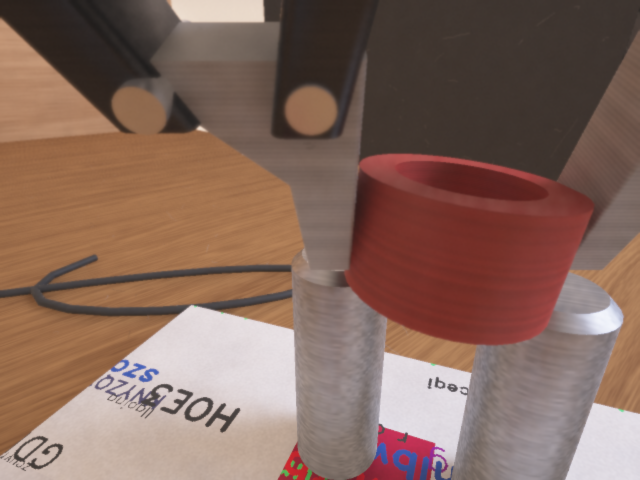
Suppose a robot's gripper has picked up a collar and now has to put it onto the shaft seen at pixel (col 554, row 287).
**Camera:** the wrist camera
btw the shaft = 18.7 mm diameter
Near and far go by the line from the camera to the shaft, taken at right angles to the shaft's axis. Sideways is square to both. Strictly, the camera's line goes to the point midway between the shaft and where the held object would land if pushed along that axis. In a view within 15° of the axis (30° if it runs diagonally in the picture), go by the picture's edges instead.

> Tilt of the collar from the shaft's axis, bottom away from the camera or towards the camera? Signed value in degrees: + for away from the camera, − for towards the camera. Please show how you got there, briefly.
Bottom at (440, 283)
10 mm back along its center line: (456, 222)
If it were straight, that would be at (449, 221)
The difference has a component of 1.3 px away from the camera
At about 2.59 px/mm, that's 1.3 / 2.59 = 0.5 mm
Its top leans asin(0.5 / 10) = 3° that way, so its bottom points towards the camera
=> -3

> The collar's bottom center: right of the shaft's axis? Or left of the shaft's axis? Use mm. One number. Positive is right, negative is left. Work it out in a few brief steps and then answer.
Bottom at (440, 283), shaft at (554, 287)
Gap along the axis ≈ 1.7 mm
Pushed straight on, it lands at (439, 293)
Its miss has a component of 111.2 px left
Scale that way ≈ 7.15 px/mm
Offset = 111.2 / 7.15 = 15.6 mm
=> -15.6

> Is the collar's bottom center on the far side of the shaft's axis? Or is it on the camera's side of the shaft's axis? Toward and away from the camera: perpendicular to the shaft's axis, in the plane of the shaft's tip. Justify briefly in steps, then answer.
Bottom at (440, 283), shaft at (554, 287)
Gap along the axis ≈ 1.7 mm
Pushed straight on, it lands at (439, 293)
Its miss has a component of 30.3 px towards the camera
Scale that way ≈ 3.01 px/mm
Offset = 30.3 / 3.01 = 10.1 mm
=> camera's side

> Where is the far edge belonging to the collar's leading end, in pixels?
(456, 251)

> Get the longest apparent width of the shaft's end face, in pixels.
110 px

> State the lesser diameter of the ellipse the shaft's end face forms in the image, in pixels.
41 px

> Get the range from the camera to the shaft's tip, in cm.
7.2 cm
